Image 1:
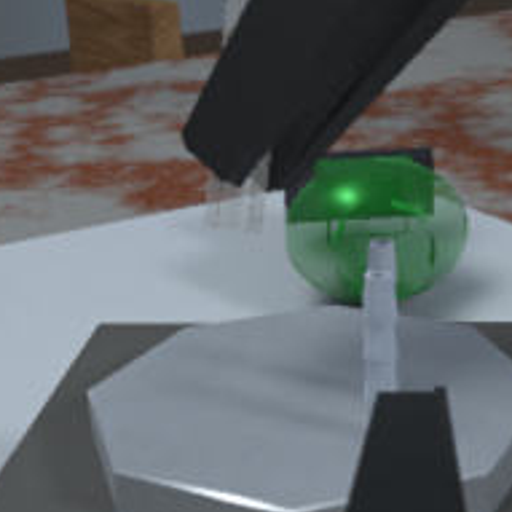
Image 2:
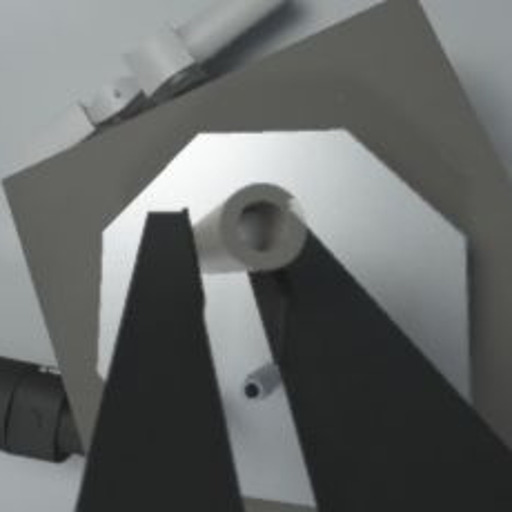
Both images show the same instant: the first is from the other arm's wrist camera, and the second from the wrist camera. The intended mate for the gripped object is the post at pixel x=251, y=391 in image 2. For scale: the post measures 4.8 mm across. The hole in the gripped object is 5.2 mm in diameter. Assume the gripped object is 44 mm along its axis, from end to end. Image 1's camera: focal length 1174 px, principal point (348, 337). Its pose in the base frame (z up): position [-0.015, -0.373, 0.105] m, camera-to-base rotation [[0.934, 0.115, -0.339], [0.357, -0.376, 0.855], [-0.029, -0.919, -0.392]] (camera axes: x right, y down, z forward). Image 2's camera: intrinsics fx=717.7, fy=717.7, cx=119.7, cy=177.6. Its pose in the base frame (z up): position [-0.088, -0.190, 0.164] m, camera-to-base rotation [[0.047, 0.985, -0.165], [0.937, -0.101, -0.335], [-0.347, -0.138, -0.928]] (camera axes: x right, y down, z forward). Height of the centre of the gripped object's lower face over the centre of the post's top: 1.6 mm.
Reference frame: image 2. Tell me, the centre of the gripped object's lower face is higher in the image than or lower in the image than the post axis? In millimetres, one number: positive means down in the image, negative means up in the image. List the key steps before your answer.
Leading end at (209, 247), post at (251, 391)
Gap along the axis ≈ 1.6 mm
Pushed straight on, it lands at (211, 247)
Its miss has a component of 142.9 px up in the image
Scale that way ≈ 6.34 px/mm
Offset = 142.9 / 6.34 = 22.5 mm
Answer: -22.5

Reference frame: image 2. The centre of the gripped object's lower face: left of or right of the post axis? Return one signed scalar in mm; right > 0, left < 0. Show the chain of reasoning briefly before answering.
Leading end at (209, 247), post at (251, 391)
Gap along the axis ≈ 1.6 mm
Pushed straight on, it lands at (211, 247)
Its miss has a component of 36.7 px left
Scale that way ≈ 6.17 px/mm
Offset = 36.7 / 6.17 = 5.9 mm
Answer: -5.9

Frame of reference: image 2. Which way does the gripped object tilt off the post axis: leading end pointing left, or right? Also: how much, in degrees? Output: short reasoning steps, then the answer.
Leading end at (209, 247)
30 mm back along its center line: (240, 234)
If it were straight, that would be at (153, 235)
The difference has a component of 83.0 px right
At about 7.98 px/mm, that's 83.0 / 7.98 = 10.4 mm
Its back end leans asin(10.4 / 30) = 20° that way, so its leading end points left
Answer: Left, 20°
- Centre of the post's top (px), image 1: (381, 242)
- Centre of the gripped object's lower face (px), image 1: (232, 229)
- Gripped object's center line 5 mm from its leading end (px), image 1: (235, 197)
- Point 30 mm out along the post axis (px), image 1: (377, 43)
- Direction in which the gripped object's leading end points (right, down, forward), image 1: [-0.12, 0.99, 0.08]
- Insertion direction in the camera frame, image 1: [0.03, 0.92, 0.39]
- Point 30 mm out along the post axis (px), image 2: (207, 425)
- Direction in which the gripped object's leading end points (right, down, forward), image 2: [0.00, 0.14, 0.99]
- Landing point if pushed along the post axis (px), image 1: (233, 239)

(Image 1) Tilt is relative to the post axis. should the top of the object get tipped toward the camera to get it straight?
yes

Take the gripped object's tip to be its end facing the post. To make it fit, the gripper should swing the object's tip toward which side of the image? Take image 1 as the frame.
Right

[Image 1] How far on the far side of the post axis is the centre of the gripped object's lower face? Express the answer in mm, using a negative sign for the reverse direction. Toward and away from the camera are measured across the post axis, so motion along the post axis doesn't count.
4.7

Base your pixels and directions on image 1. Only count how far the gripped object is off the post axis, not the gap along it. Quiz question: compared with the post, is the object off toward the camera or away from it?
Away from it
